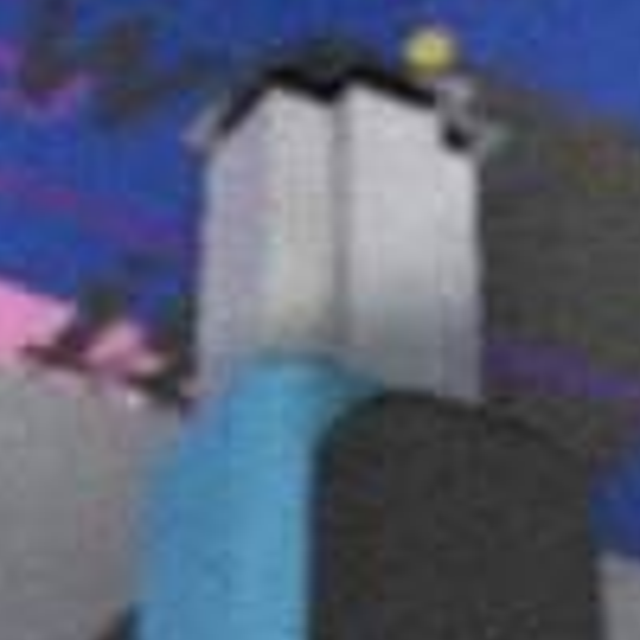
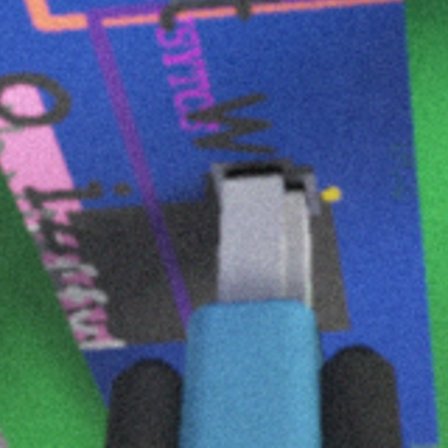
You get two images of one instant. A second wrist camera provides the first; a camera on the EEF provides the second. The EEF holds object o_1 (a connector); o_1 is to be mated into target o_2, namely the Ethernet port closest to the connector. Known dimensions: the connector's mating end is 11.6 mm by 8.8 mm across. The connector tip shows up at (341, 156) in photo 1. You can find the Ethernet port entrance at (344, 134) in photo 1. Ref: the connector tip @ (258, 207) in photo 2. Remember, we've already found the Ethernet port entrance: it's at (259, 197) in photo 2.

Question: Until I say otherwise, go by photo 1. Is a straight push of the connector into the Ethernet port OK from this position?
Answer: Yes. It's lined up and straight, so push it straight in.
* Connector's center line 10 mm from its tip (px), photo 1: (338, 344)
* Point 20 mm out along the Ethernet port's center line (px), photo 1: (337, 534)
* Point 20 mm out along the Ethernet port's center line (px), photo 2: (256, 374)
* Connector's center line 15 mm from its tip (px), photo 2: (257, 336)
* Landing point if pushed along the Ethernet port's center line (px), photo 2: (259, 197)
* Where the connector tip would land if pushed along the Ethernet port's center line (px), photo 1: (341, 133)
